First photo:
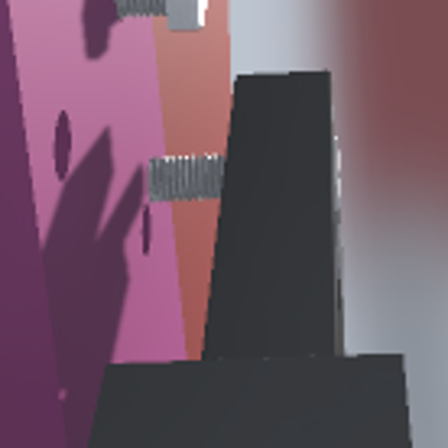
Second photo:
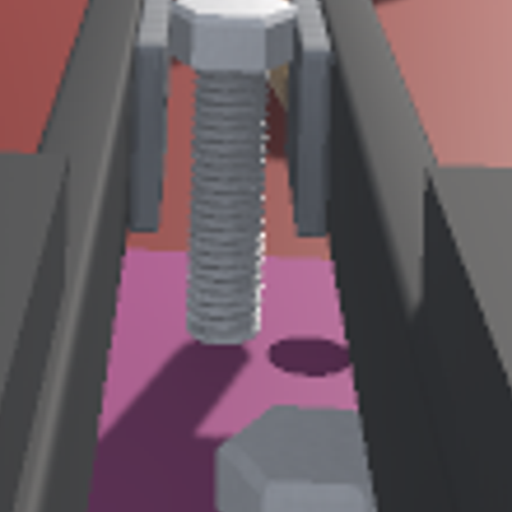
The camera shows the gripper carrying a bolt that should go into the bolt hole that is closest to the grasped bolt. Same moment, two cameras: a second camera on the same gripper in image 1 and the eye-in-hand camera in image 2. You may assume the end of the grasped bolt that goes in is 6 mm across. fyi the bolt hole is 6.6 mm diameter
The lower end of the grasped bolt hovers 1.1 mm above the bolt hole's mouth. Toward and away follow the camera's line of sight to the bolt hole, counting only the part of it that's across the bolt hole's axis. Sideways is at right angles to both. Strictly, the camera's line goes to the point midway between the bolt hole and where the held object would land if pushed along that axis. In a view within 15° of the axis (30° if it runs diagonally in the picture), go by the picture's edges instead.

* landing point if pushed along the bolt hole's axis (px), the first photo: [143, 179]
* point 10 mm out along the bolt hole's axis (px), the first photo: [219, 226]
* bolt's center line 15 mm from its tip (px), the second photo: [229, 136]
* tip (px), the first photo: [151, 179]
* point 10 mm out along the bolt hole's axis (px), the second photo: [314, 225]
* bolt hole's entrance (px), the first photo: [146, 229]
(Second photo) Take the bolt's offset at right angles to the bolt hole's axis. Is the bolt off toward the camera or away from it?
away
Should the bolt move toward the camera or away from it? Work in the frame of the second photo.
toward
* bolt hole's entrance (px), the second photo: [309, 355]
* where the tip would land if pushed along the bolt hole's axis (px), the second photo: [222, 343]
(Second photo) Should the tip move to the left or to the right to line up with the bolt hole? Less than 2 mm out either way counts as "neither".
right
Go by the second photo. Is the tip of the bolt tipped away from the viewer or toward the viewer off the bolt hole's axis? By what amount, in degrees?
0°
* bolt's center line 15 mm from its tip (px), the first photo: [261, 174]
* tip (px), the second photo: [222, 329]
